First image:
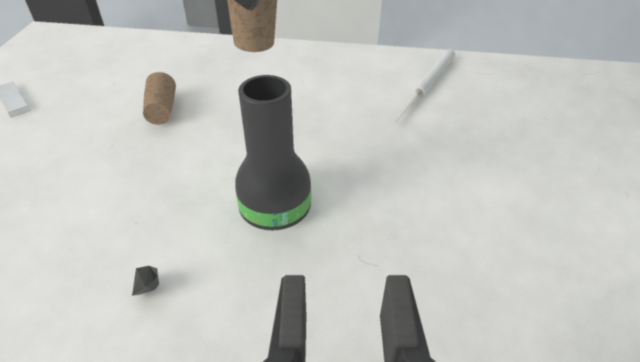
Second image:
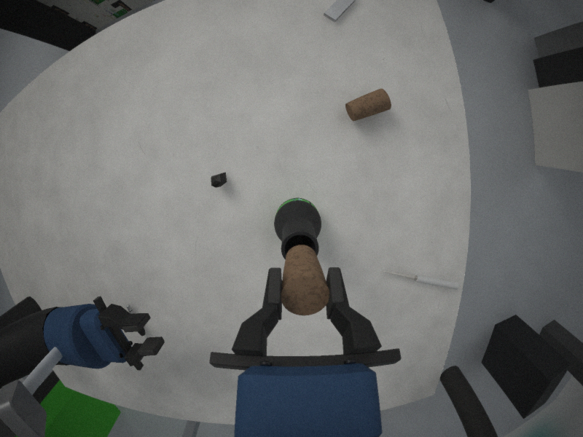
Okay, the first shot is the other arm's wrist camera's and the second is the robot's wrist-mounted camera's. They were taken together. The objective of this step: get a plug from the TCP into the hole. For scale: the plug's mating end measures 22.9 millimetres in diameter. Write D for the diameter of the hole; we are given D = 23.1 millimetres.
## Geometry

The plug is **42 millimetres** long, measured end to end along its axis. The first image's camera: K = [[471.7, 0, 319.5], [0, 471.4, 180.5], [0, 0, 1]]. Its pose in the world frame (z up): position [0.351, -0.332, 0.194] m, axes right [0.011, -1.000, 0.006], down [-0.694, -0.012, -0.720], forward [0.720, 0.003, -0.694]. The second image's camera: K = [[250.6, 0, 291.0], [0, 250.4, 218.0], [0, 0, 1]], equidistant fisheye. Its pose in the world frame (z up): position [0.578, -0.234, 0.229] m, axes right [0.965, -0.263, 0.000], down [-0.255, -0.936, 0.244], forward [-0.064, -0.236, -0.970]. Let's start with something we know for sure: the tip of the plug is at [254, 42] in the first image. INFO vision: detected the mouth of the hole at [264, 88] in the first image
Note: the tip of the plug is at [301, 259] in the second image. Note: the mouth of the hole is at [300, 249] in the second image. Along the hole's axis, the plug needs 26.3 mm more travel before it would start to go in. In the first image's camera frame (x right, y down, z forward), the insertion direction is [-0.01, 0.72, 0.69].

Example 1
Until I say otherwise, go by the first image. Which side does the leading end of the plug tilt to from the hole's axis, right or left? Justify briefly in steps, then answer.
Leading end at [254, 42]
10 mm back along its center line: [253, 23]
If it were straight, that would be at [252, 23]
The difference has a component of 1.2 px right
At about 2.09 px/mm, that's 1.2 / 2.09 = 0.6 mm
Its back end leans asin(0.6 / 10) = 3° that way, so its leading end points left
=> Left
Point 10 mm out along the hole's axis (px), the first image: [263, 71]
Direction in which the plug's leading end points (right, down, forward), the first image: [-0.06, 0.72, 0.69]
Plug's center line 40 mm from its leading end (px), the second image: [305, 294]
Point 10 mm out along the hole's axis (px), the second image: [300, 254]
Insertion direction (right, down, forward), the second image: [0.00, -0.24, 0.97]
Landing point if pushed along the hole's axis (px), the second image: [299, 244]
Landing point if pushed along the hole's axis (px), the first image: [258, 87]
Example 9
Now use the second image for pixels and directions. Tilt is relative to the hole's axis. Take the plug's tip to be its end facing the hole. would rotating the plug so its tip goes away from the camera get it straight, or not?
yes
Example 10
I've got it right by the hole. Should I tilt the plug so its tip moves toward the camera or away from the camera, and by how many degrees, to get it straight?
Tip away from the camera, 3°
